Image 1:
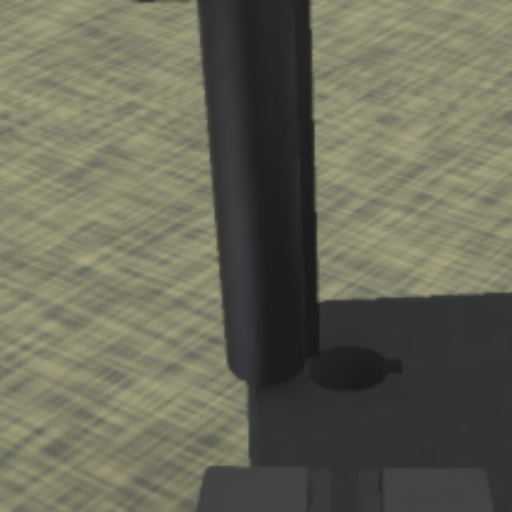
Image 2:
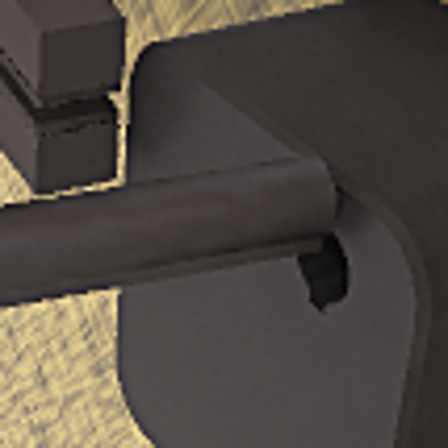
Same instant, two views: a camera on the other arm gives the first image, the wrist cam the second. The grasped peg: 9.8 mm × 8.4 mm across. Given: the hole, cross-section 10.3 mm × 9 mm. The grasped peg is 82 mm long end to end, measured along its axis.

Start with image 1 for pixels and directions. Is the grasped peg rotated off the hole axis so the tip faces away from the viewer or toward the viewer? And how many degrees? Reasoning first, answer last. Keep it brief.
If it were straight, the grasped peg would be seen about 57° from end-on
It's seen about 49° from end-on
Its back end leans 57 - 49 = 8° toward the viewer, so its tip points away from the viewer
So: Away, 8°
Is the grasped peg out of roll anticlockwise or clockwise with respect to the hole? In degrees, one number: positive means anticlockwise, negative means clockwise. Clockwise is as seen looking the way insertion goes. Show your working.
Across its tip, its midline runs from (227, 370) to (305, 355)
Matched to the hole, that would run from (226, 365) to (307, 361)
So it's rolled about 12° anticlockwise
So: 12
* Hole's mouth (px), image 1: (347, 368)
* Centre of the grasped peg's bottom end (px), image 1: (266, 363)
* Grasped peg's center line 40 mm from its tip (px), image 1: (246, 17)
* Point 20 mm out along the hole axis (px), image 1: (344, 198)
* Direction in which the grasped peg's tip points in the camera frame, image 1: [0.00, 0.69, 0.73]
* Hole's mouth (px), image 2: (322, 262)
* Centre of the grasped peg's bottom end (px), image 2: (322, 195)
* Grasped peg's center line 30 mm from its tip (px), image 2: (37, 243)
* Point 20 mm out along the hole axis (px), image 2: (155, 312)
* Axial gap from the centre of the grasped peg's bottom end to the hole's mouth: 1.2 mm
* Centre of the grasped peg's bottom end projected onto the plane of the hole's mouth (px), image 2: (331, 192)
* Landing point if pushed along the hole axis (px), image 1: (267, 372)
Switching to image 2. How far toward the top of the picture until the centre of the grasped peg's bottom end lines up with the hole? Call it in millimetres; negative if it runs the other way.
-6.7
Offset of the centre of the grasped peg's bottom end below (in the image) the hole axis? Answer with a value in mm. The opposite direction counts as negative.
-6.7
